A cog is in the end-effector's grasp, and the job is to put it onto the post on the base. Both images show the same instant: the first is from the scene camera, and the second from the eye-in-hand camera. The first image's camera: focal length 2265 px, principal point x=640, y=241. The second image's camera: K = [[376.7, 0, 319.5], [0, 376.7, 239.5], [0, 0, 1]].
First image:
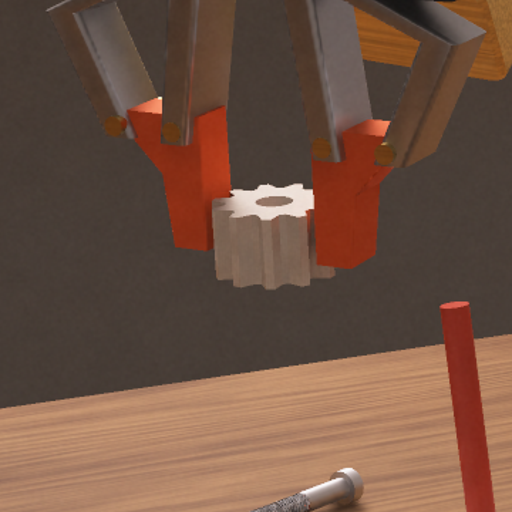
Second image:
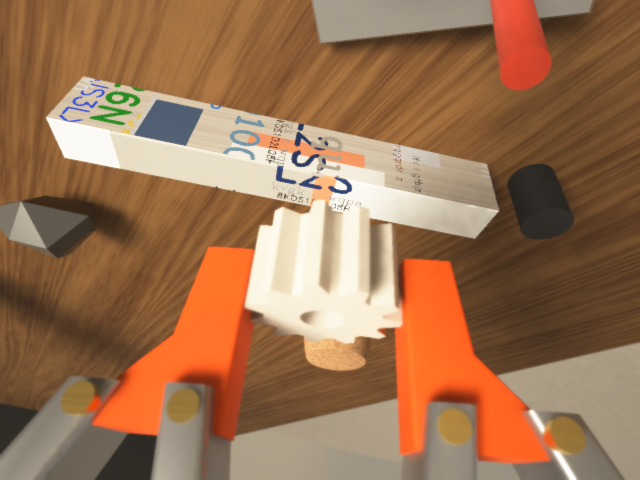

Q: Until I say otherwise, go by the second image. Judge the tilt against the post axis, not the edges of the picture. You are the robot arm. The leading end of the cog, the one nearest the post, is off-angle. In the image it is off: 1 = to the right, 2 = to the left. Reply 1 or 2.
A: 2
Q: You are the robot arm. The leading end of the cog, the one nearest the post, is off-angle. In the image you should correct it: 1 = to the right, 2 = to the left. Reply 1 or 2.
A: 1
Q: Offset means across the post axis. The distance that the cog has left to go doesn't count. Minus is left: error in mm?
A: -30.4 mm
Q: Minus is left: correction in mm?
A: 30.4 mm
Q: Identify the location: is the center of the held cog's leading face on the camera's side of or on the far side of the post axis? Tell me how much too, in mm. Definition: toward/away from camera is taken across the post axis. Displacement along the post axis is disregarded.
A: far side, 27.2 mm
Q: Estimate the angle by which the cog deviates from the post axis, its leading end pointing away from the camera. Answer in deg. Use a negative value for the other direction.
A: -5
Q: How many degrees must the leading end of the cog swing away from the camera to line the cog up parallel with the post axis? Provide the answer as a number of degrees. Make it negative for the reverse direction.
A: +5
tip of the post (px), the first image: x=454, y=304
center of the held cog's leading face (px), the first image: x=278, y=269
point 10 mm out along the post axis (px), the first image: x=449, y=263
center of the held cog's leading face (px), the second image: x=328, y=243
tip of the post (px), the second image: x=525, y=69
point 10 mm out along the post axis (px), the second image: x=533, y=107
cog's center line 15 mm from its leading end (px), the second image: x=323, y=314
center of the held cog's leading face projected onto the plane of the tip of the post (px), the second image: x=342, y=186
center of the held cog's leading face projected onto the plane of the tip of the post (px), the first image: x=288, y=339
